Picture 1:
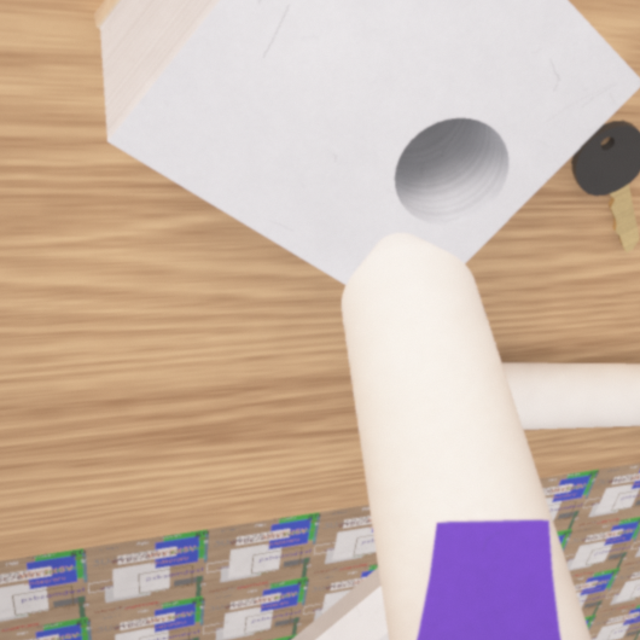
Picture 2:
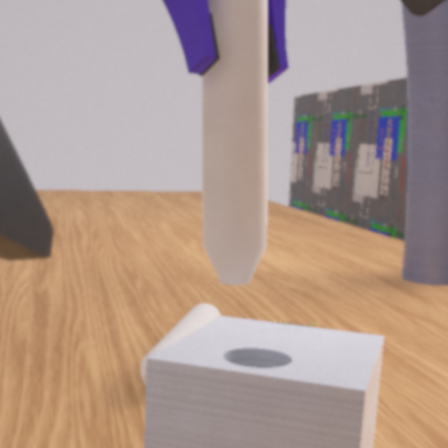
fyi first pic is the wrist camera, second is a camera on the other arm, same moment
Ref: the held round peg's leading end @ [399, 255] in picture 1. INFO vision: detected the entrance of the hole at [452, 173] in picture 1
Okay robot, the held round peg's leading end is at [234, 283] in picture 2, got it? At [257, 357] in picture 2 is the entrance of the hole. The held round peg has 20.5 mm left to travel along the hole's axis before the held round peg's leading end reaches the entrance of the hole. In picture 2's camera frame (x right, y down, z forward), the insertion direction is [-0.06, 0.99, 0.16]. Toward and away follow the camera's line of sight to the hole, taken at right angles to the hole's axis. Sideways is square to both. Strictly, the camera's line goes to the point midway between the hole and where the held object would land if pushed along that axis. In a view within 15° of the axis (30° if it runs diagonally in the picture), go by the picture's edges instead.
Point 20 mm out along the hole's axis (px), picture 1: [487, 232]
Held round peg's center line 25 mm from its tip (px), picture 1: [422, 355]
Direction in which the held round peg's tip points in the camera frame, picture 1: [-0.20, -0.65, 0.74]
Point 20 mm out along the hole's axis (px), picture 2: [261, 293]
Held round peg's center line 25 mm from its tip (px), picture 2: [234, 206]
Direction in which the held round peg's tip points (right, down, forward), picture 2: [0.00, 1.00, 0.06]
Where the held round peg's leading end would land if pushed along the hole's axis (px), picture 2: [231, 345]
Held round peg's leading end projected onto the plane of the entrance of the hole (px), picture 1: [370, 191]

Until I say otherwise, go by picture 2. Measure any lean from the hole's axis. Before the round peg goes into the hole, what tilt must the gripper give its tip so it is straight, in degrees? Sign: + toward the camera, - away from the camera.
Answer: -6°

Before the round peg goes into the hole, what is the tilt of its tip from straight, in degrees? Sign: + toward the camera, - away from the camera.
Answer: +6°

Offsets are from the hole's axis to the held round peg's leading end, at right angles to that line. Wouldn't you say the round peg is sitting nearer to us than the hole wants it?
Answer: No

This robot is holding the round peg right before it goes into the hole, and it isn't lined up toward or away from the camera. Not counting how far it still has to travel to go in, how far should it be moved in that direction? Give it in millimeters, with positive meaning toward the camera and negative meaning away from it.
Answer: +12.8 mm

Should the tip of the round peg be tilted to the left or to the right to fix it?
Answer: The tip should be tilted to the left.

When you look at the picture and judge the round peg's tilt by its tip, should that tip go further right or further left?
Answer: The tip should go further left.
